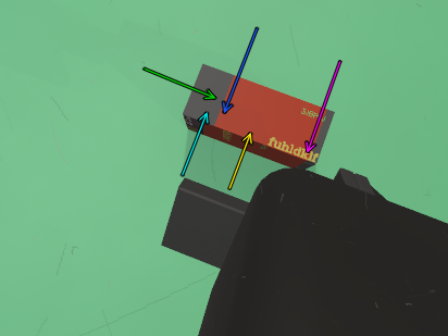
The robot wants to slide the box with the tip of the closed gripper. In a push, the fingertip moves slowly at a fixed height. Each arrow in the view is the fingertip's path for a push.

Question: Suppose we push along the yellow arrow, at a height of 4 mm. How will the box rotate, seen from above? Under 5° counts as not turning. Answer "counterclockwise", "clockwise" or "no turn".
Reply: no turn
